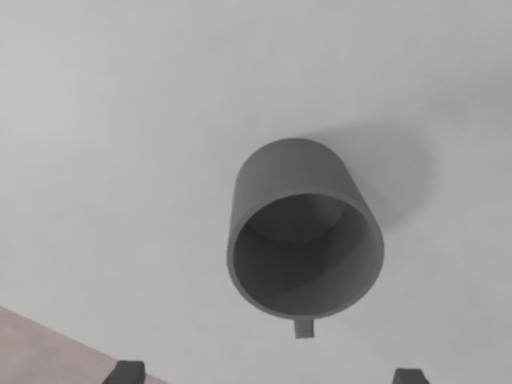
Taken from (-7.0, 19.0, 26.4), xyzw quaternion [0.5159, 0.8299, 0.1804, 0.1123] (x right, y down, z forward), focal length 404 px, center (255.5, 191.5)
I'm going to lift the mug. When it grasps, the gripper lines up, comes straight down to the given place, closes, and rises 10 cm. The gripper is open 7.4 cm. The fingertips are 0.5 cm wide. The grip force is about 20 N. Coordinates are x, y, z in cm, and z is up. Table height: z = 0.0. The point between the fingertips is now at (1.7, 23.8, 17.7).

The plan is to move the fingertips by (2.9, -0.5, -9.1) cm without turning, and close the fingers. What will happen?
The fingers miss it, and close on air.

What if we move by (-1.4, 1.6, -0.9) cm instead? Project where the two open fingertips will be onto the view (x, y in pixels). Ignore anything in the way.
(216, 332) and (452, 340)

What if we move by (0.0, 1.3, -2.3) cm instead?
(197, 327) and (403, 334)

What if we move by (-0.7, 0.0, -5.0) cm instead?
(183, 255) and (365, 261)

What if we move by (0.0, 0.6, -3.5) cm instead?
(184, 298) and (377, 304)
